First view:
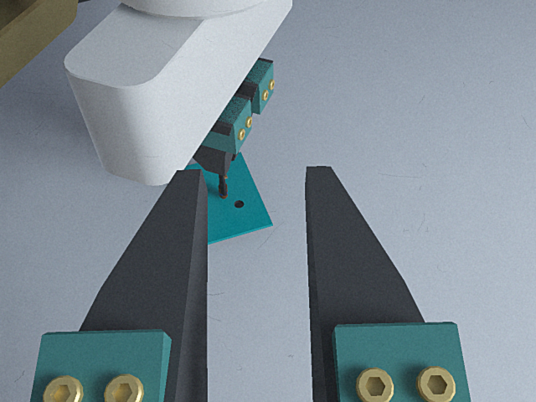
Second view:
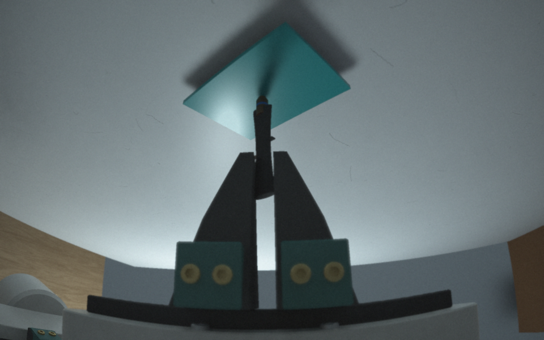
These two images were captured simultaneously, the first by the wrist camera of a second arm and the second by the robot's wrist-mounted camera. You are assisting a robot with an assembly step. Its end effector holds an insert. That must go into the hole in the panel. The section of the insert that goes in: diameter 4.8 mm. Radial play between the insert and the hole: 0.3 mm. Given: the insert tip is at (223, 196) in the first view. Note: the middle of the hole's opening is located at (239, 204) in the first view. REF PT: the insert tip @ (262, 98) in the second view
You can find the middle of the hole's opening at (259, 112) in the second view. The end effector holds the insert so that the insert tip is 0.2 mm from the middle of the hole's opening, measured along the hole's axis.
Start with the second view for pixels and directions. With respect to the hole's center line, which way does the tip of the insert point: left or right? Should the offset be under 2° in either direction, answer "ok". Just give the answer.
ok
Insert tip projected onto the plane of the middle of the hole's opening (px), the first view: (223, 197)
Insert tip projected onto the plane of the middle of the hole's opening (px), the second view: (262, 97)
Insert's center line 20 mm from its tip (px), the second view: (263, 140)
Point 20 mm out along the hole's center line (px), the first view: (236, 180)
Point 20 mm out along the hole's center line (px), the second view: (259, 153)
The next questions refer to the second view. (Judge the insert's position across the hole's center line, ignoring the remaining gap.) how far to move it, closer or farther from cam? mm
farther, 9.9 mm
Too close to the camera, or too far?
Too close.
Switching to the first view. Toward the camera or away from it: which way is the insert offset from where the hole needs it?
Away
